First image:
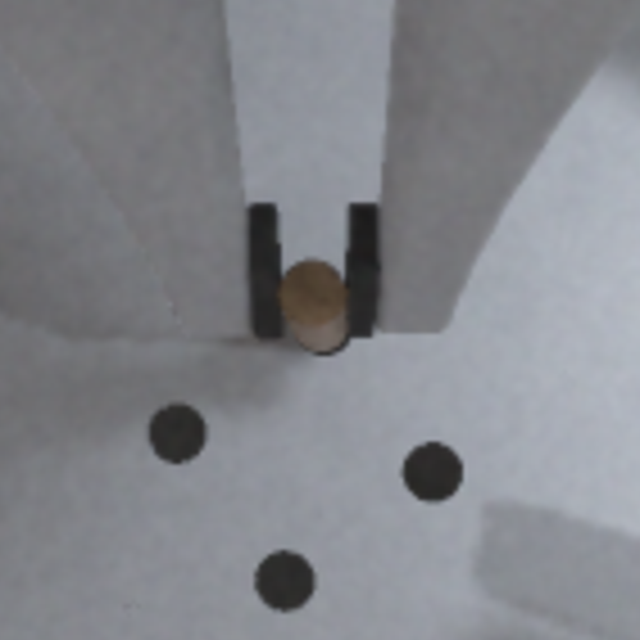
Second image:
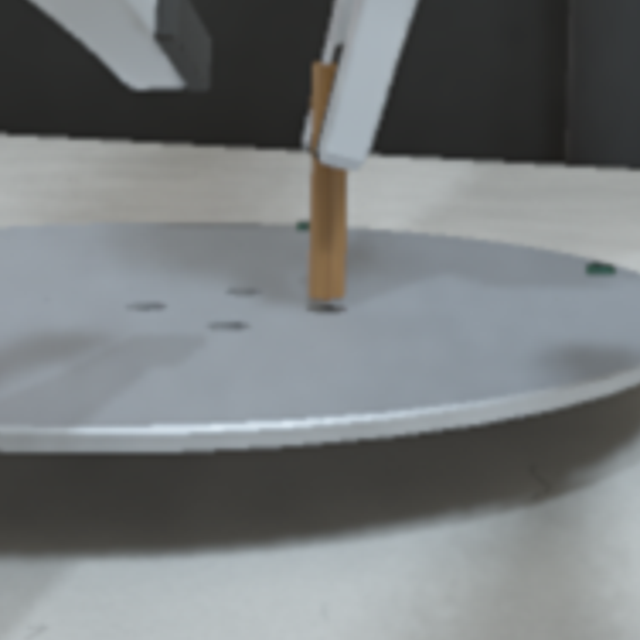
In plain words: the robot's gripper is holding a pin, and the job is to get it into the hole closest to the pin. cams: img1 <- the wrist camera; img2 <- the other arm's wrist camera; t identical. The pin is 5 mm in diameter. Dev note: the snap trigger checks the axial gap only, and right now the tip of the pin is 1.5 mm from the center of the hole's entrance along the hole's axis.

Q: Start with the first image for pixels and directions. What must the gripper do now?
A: It's lined up and straight, so push it straight in.
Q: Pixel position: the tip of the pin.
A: [320, 325]
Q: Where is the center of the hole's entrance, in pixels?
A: [323, 326]
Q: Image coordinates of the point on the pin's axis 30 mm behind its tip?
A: [312, 294]
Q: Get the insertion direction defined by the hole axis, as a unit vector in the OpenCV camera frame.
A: [0.02, 0.09, 1.00]
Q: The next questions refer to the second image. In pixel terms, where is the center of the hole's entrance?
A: [326, 309]
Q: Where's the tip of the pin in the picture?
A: [326, 297]
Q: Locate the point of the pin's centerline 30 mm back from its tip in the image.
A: [331, 70]
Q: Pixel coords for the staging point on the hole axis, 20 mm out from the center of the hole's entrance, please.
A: [330, 157]
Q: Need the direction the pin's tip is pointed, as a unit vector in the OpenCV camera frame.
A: [-0.02, 1.00, -0.01]
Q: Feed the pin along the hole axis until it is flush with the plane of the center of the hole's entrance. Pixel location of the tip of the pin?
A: [326, 308]
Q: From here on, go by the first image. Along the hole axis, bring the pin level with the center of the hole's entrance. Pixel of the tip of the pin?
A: [320, 326]
